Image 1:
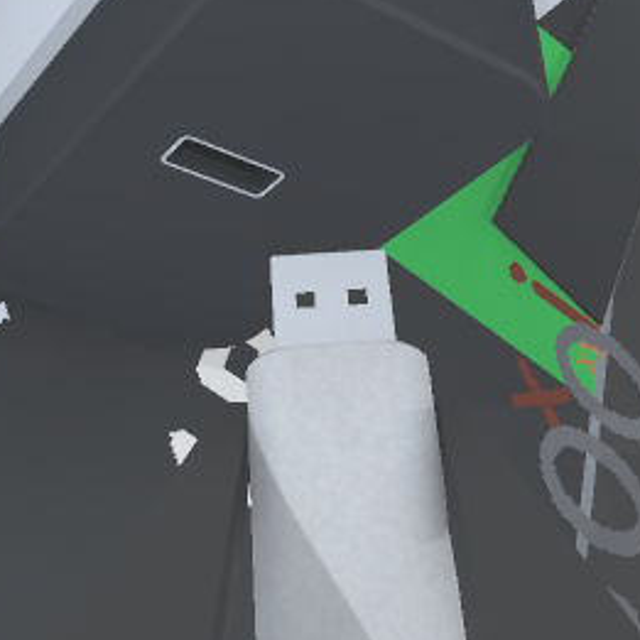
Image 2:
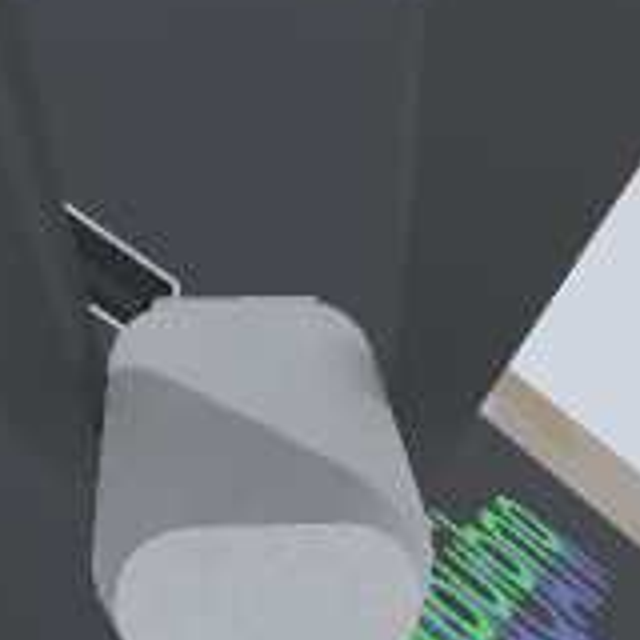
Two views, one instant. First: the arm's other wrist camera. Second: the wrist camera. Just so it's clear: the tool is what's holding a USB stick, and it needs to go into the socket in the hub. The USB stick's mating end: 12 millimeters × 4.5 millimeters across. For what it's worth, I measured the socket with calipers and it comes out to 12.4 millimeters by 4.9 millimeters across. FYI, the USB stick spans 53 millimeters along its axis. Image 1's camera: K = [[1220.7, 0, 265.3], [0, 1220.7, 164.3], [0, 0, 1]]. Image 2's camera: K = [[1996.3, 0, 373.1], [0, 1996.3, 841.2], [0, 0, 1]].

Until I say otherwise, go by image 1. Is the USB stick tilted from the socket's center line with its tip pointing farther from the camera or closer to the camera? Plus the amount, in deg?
1° farther

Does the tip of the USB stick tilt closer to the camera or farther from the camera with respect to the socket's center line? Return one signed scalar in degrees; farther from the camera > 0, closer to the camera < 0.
1

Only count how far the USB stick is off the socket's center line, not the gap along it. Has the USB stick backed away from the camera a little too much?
Yes

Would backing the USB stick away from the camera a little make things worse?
Yes

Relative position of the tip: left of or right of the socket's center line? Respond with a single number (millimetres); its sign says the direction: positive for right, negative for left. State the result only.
11

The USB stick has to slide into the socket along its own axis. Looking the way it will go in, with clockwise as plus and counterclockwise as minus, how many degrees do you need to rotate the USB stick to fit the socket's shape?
+37°

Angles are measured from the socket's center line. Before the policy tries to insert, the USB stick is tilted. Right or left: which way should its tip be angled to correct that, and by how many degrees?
Right, 2 degrees
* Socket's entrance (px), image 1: x=223, y=167
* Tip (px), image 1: x=327, y=262
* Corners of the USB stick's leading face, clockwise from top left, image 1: x=269, y=254, x=385, y=247, x=384, y=270, x=272, y=277
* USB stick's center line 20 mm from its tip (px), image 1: x=342, y=439
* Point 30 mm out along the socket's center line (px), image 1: x=216, y=420
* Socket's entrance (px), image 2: x=93, y=266
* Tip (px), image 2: x=235, y=327
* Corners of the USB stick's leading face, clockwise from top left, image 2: x=152, y=298, x=316, y=294, x=317, y=355, x=155, y=359
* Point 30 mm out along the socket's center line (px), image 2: x=59, y=384
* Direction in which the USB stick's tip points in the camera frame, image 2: [-0.09, -0.49, 0.87]
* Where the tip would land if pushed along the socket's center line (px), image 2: x=237, y=285
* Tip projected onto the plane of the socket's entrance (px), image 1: x=324, y=172
